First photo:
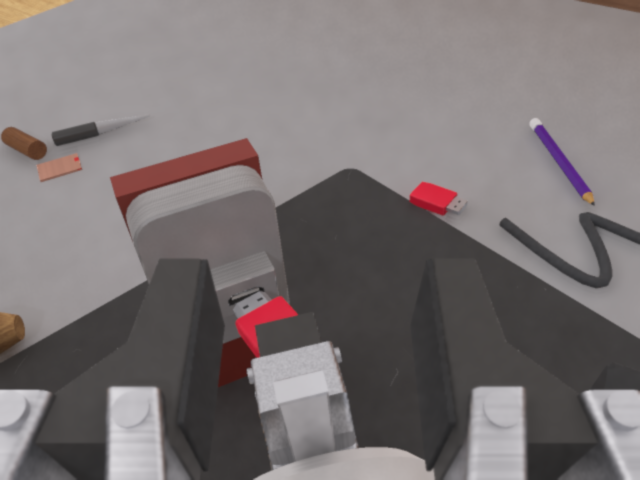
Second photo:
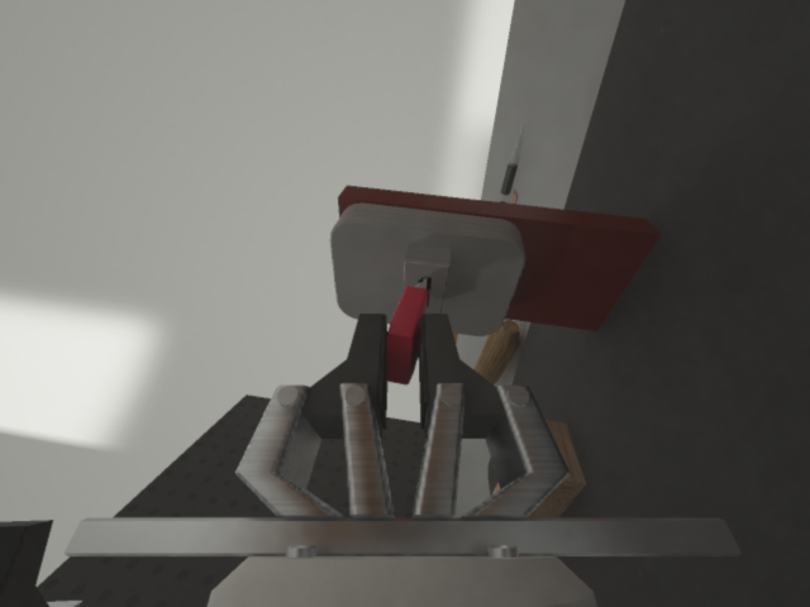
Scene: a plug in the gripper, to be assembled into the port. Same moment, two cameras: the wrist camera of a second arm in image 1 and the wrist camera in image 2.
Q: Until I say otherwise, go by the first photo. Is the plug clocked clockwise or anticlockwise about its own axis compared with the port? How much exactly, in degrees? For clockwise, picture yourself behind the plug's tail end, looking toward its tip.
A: Anticlockwise, 3°

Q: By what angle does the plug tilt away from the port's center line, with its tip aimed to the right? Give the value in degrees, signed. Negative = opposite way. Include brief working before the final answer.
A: Tip at (249, 301)
10 mm back along its center line: (261, 315)
If it were straight, that would be at (257, 319)
The difference has a component of 4.6 px to the right
At about 2.72 px/mm, that's 4.6 / 2.72 = 1.7 mm
Its tail end leans asin(1.7 / 10) = 10° that way, so its tip points to the left
Final answer: -10
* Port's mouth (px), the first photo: (246, 295)
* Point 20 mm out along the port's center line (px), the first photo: (263, 331)
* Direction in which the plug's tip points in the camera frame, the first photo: [-0.53, -0.48, 0.70]
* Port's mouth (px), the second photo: (423, 291)
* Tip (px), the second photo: (419, 298)
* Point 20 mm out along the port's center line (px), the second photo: (418, 328)
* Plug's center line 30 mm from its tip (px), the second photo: (402, 348)
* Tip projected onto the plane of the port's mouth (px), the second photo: (420, 291)
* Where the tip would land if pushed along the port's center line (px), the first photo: (245, 293)
